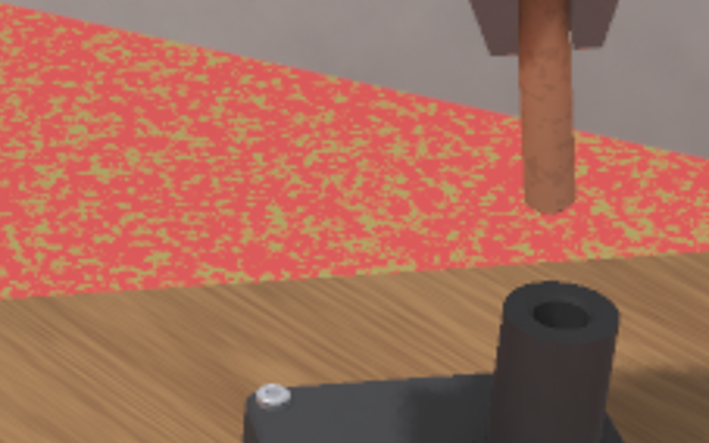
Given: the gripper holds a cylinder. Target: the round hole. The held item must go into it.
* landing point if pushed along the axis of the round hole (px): [548, 215]
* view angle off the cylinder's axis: 56 degrees

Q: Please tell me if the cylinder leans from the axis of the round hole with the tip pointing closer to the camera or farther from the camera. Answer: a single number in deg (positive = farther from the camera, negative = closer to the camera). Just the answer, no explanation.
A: 4

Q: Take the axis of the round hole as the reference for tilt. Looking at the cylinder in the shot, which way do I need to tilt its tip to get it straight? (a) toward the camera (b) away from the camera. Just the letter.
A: a

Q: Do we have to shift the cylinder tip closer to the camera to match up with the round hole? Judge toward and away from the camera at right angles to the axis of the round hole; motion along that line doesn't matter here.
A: yes

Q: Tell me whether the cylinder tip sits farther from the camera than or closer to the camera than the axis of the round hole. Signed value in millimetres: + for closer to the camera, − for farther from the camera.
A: -35.3

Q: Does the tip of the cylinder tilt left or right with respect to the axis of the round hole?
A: right

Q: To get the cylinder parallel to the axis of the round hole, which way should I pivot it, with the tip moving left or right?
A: left
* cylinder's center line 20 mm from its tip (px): [546, 118]
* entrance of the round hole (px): [561, 311]
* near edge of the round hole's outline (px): [559, 326]
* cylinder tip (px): [550, 203]
